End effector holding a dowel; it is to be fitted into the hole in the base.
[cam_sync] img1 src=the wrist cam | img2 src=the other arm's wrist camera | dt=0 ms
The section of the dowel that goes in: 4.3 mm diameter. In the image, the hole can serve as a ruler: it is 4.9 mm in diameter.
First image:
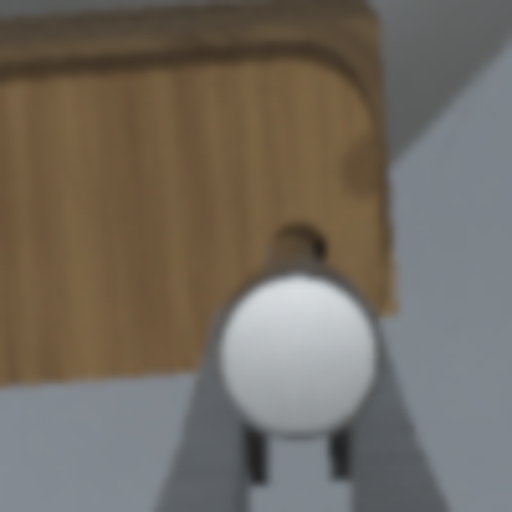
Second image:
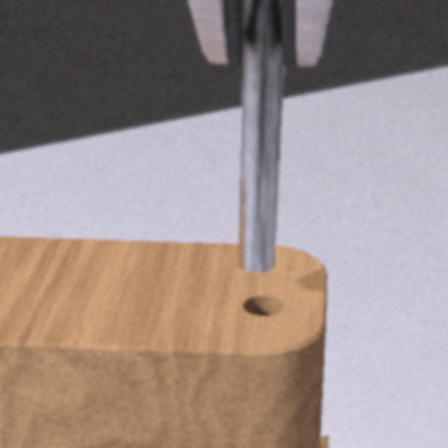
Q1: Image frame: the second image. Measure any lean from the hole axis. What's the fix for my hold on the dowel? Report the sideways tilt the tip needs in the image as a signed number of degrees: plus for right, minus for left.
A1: 2°
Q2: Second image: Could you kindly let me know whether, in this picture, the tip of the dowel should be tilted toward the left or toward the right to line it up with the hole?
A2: The tip should be tilted toward the right.
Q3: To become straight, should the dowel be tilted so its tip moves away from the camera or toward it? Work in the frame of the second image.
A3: It should be tilted so its tip moves away from the camera.
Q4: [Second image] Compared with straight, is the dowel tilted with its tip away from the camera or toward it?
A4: It's tilted with its tip toward the camera.
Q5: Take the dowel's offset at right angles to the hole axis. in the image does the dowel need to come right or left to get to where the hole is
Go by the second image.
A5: right
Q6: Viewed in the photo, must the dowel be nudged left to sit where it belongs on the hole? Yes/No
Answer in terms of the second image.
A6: No
